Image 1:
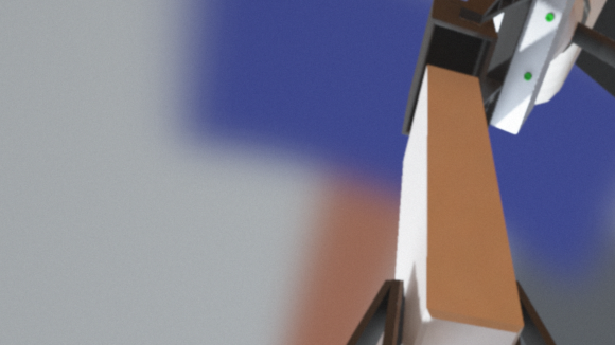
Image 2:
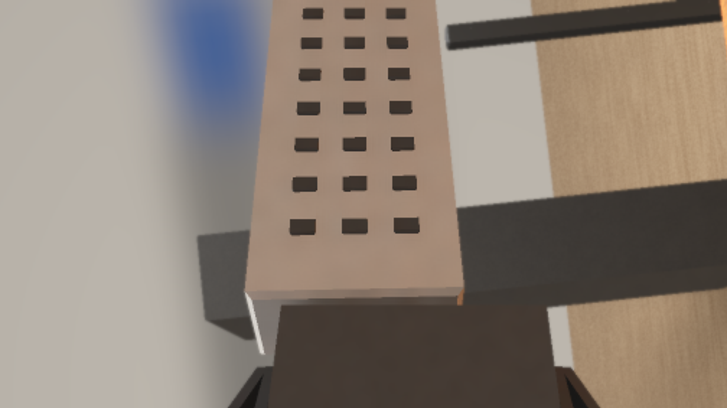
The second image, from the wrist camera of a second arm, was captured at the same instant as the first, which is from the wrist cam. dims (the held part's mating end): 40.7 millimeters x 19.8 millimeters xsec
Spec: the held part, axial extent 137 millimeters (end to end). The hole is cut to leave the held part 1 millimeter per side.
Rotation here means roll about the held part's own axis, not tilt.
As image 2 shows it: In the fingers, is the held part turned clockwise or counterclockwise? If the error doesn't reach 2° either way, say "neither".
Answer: Counterclockwise
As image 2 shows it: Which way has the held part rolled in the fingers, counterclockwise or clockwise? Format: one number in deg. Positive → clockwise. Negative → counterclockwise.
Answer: -15
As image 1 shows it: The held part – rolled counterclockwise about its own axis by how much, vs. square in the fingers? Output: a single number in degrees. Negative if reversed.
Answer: -15
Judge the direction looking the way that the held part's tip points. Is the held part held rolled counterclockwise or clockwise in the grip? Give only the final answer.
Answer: Clockwise
